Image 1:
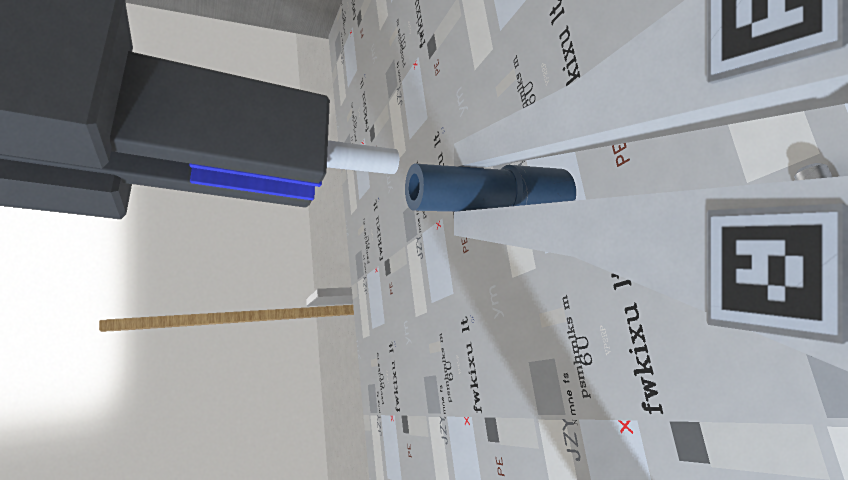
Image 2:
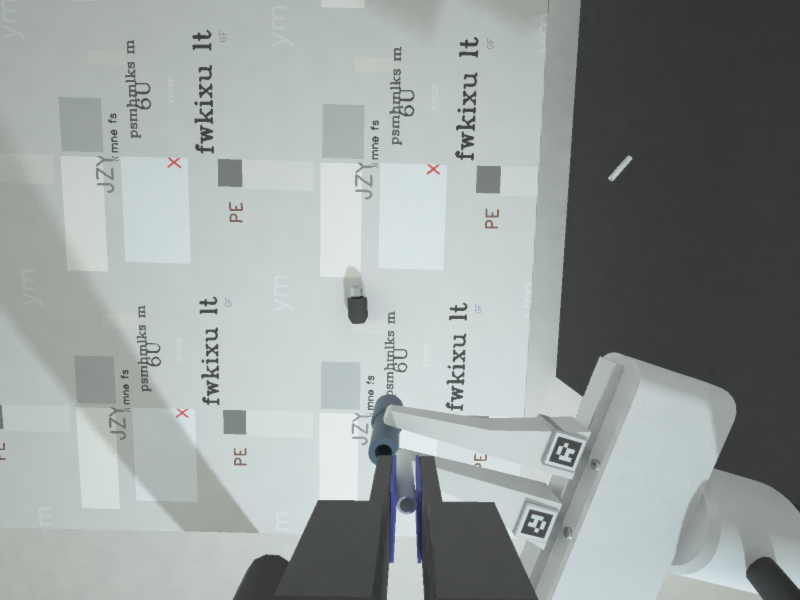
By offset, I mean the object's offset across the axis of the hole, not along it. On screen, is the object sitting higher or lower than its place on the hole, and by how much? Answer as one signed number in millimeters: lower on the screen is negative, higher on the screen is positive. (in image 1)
+6 mm
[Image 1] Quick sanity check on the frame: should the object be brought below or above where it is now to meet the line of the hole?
Below
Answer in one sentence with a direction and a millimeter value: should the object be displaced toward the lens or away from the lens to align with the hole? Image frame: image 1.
It should be displaced 6 mm away from the lens.
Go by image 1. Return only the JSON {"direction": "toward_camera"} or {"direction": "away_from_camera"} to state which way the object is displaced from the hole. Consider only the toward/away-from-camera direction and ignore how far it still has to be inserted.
{"direction": "toward_camera"}
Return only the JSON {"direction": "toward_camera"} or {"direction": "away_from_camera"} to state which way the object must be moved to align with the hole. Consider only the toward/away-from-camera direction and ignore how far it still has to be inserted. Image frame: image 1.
{"direction": "away_from_camera"}
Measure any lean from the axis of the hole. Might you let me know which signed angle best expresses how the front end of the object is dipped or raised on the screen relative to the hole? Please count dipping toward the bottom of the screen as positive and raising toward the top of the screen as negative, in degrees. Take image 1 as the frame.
+2.3°
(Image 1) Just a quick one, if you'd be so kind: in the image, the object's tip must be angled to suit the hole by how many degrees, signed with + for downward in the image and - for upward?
-2.3°
